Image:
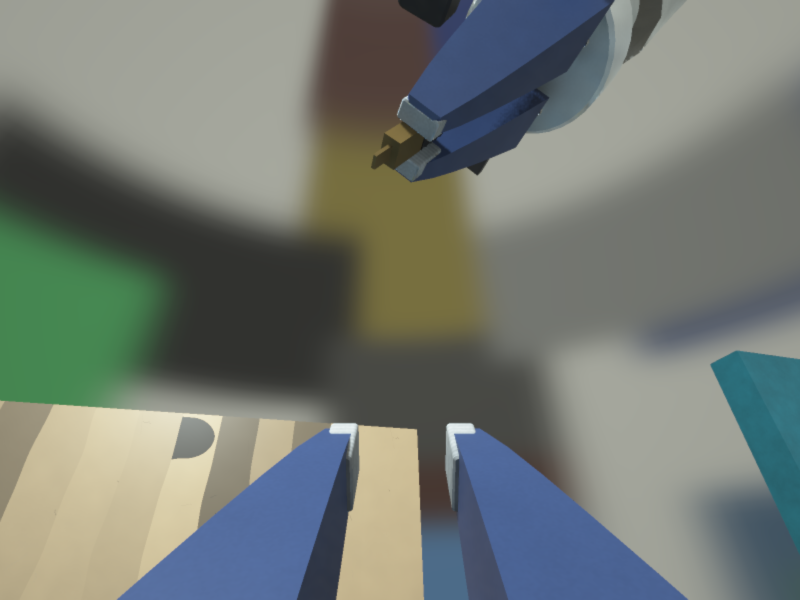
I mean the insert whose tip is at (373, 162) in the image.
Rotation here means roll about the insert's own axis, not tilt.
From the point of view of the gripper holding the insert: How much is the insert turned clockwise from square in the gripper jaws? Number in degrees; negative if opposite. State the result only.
6
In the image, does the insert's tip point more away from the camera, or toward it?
Toward
